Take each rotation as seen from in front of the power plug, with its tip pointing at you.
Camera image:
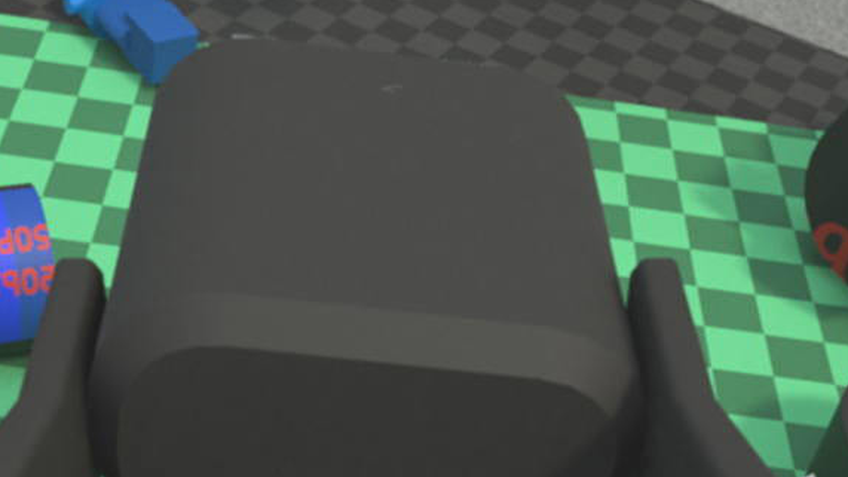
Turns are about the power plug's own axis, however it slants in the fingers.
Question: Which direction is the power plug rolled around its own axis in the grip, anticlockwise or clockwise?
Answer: Anticlockwise
